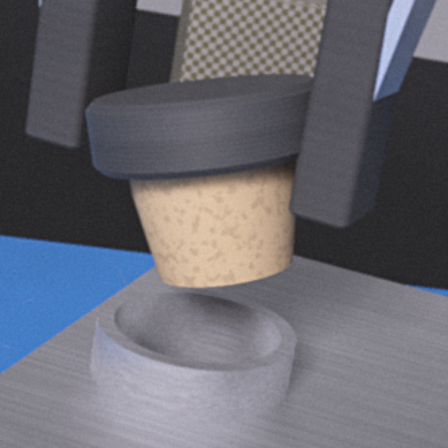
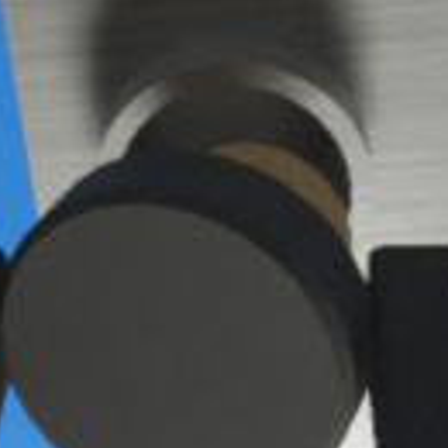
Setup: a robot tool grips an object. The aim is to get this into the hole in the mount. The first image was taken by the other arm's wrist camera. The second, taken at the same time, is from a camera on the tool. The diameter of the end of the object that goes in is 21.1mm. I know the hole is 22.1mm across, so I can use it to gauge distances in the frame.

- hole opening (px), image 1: (198, 325)
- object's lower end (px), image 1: (226, 267)
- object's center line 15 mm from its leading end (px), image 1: (212, 155)
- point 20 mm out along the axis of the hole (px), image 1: (222, 183)
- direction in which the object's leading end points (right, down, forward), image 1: [0.09, 0.98, 0.20]
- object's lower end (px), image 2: (258, 233)
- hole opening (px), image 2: (233, 196)
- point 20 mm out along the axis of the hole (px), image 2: (230, 298)
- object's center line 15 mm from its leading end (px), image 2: (203, 314)
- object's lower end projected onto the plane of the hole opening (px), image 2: (258, 191)
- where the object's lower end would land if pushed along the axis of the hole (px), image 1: (215, 329)

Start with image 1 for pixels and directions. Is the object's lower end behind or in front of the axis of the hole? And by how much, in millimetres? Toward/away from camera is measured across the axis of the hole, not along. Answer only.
0.4 mm in front

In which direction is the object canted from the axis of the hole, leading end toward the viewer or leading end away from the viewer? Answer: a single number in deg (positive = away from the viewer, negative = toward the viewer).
-6

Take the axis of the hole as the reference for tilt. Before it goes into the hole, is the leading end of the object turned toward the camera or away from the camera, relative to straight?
toward

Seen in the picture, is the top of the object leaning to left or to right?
left

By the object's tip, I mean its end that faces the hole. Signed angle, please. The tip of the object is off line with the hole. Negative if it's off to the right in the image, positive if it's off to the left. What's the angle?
-16°

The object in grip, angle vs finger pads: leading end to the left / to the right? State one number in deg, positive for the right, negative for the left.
17
